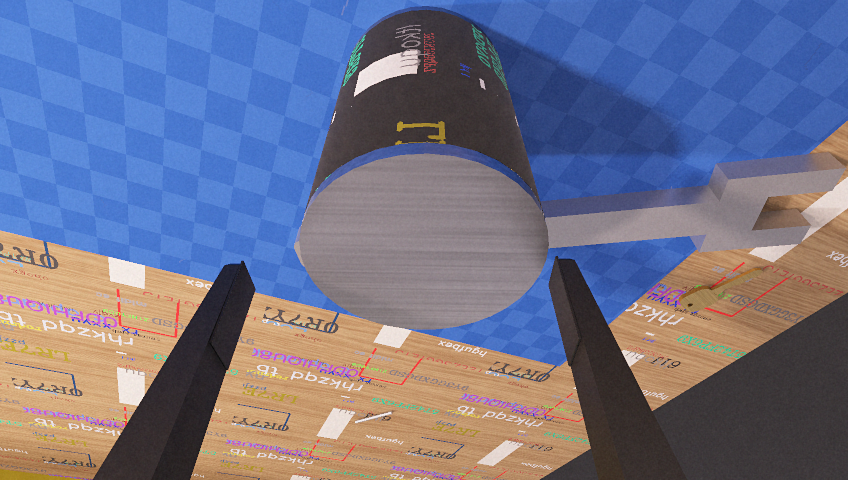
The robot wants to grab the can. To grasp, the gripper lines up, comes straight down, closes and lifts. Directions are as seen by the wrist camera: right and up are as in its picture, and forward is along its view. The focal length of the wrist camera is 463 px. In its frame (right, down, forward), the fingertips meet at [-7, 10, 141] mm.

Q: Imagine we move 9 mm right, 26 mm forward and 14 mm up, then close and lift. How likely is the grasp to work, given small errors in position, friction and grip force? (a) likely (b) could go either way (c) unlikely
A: a

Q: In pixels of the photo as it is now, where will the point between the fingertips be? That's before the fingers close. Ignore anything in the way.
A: [427, 230]

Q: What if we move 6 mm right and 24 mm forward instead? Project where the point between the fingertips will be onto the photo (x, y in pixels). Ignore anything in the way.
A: [420, 268]

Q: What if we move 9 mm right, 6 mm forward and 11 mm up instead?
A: [429, 237]
